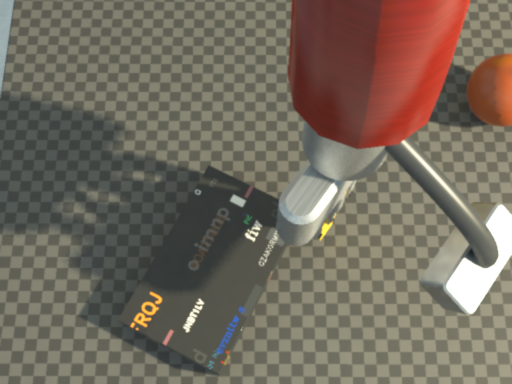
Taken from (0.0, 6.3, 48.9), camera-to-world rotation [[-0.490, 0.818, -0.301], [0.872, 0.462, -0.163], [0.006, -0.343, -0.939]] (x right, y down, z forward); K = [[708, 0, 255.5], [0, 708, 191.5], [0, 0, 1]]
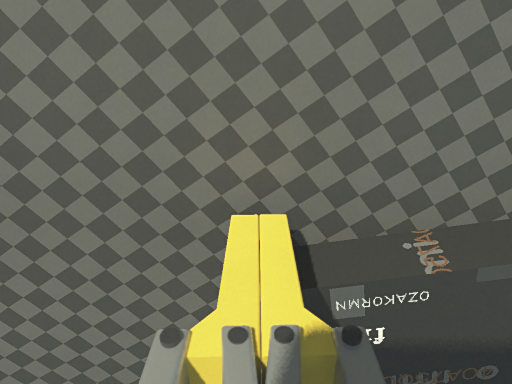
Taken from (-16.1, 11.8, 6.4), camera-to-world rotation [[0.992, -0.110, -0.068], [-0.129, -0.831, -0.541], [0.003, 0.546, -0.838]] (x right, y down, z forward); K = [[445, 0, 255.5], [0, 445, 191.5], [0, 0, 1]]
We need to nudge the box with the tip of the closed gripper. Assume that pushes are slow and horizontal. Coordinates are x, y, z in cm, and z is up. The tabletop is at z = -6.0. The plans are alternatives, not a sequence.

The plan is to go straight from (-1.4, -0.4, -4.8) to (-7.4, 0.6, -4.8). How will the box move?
It slides, and turns counterclockwise by about 15° (seen from above).

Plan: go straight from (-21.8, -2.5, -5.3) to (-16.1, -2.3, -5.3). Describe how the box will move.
It slides along with almost no turn.

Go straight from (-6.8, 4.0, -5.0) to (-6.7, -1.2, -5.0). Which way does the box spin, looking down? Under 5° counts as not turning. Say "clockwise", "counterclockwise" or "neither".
clockwise

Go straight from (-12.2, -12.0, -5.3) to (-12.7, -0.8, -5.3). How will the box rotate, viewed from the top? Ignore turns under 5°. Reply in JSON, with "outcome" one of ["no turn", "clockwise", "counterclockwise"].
{"outcome": "clockwise"}

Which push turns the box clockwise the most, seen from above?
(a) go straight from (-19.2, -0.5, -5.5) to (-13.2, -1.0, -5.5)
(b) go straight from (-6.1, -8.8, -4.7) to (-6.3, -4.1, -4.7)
(a)

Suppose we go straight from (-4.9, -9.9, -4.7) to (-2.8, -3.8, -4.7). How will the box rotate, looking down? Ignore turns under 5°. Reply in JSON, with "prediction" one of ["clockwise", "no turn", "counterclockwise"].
{"prediction": "counterclockwise"}

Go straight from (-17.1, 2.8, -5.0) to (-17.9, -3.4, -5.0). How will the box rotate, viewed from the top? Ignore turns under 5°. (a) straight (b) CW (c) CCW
c

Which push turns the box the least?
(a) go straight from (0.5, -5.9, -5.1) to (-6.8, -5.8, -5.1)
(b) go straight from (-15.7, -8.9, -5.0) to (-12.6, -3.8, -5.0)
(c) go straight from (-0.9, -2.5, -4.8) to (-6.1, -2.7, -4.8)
(c)
